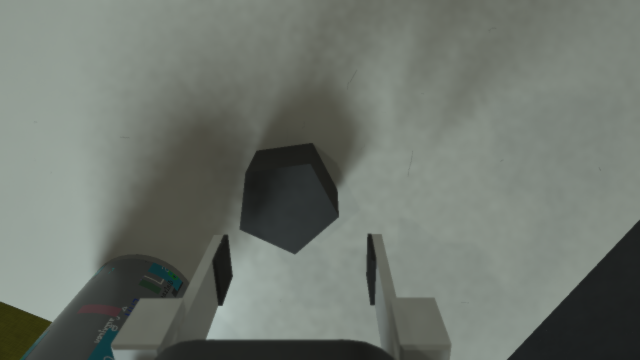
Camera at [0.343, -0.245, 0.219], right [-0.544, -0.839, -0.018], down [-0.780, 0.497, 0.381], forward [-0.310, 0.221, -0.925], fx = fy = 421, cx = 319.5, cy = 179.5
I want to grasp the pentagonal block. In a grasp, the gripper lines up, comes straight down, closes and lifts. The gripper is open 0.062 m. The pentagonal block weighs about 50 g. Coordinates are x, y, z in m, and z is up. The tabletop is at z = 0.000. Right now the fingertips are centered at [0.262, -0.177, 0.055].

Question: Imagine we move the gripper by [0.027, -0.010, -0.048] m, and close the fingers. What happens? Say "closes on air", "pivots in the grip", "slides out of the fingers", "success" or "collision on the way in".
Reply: success
